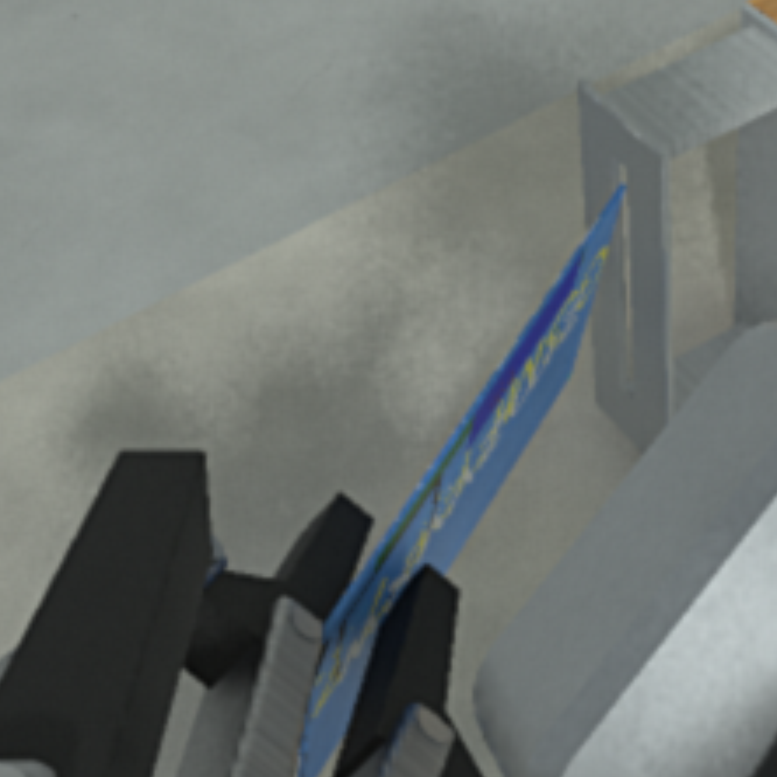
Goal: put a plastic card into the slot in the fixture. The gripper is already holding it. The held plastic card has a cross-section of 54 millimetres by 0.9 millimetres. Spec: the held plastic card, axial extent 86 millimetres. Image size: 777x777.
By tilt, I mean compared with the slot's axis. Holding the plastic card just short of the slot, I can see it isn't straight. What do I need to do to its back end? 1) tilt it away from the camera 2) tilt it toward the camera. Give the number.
1
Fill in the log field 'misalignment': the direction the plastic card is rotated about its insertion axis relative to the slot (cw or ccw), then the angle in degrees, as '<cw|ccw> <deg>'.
cw 16
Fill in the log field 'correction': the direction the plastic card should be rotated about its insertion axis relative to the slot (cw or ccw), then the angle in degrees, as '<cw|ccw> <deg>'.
ccw 16
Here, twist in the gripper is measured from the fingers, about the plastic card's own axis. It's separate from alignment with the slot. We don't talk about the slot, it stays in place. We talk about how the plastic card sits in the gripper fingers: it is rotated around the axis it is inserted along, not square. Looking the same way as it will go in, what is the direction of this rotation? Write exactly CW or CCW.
CCW
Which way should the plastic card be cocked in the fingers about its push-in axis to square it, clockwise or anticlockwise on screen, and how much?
clockwise, 23°
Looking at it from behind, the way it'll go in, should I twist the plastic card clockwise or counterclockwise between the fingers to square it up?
clockwise
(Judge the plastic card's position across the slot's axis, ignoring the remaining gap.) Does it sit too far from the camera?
No.
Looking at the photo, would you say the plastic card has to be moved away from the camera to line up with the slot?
Yes
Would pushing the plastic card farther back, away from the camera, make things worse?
No
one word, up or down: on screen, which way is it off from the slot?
up
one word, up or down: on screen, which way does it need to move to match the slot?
down
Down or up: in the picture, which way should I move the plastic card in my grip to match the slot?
down
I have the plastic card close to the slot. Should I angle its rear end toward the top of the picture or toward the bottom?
Top
